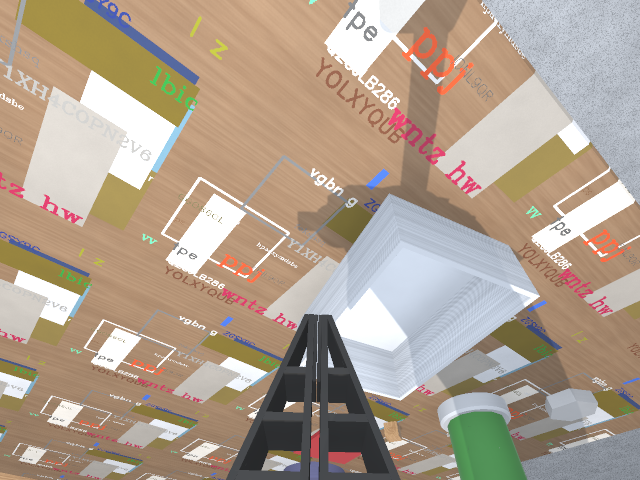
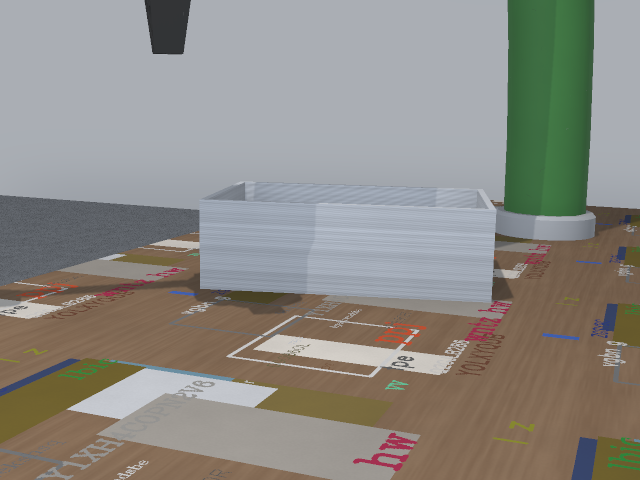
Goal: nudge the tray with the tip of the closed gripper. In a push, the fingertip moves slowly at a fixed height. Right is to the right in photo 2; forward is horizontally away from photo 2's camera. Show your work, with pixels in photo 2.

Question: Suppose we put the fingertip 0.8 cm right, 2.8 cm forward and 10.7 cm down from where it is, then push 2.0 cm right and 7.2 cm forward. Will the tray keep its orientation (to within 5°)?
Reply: Center of mass: (351, 246)
Path: (193, 246) to (240, 228)
Looking along the push, its line passes 7.1 cm left of the center of mass.
Pushing on the left turns it clockwise.
Answer: No
